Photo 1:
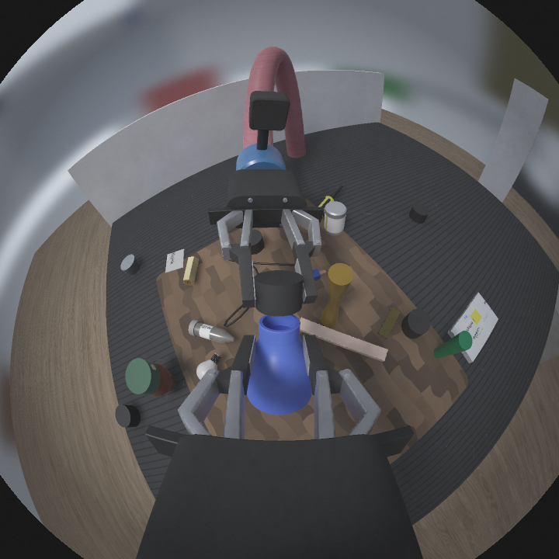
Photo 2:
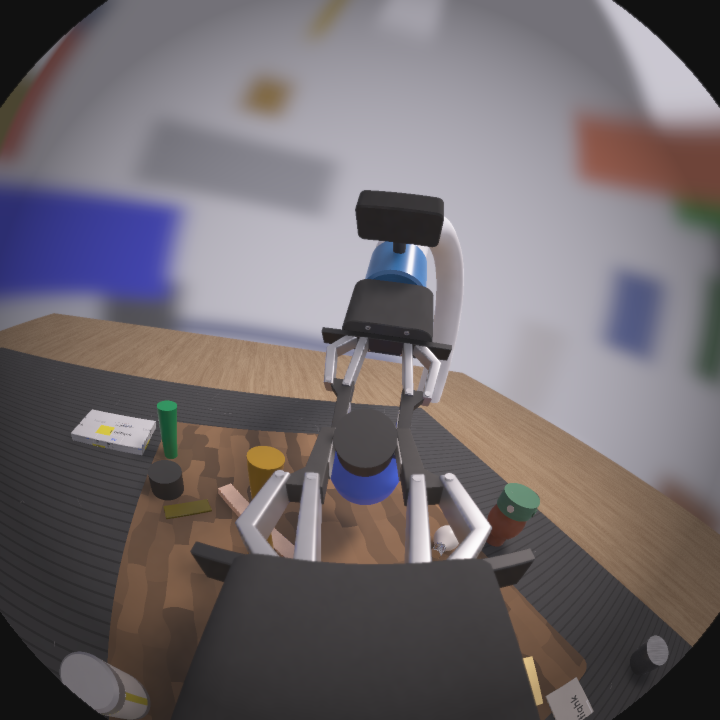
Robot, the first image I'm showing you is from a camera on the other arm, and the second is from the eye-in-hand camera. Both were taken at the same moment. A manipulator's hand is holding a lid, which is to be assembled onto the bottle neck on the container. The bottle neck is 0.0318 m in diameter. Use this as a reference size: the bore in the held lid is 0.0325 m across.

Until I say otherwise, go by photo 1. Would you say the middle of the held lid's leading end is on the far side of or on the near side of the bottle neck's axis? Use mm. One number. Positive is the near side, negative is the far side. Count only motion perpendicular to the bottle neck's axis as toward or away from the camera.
-6
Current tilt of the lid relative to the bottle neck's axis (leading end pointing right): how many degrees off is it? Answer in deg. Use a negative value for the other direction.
0.4
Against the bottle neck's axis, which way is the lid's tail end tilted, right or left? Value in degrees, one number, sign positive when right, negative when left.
-0.4
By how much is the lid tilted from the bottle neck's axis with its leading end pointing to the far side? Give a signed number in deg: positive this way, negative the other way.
0.1
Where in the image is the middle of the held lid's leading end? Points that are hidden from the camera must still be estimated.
(278, 305)
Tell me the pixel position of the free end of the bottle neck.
(279, 321)
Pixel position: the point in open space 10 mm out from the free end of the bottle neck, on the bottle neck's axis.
(279, 309)
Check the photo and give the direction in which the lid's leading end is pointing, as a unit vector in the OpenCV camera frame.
[0.01, 0.95, 0.32]
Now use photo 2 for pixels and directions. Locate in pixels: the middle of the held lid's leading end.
(365, 449)
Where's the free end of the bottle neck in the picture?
(366, 445)
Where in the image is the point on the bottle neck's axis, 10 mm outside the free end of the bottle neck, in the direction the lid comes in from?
(366, 440)
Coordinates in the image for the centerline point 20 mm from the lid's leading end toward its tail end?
(365, 438)
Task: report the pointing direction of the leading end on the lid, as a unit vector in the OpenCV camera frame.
[0.00, 0.60, 0.80]
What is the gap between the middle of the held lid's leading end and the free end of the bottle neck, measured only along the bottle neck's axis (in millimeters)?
10 mm
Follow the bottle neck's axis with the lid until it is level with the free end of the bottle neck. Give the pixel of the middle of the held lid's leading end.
(365, 454)
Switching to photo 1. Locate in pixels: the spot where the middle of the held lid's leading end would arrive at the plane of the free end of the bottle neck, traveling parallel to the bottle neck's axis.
(278, 317)
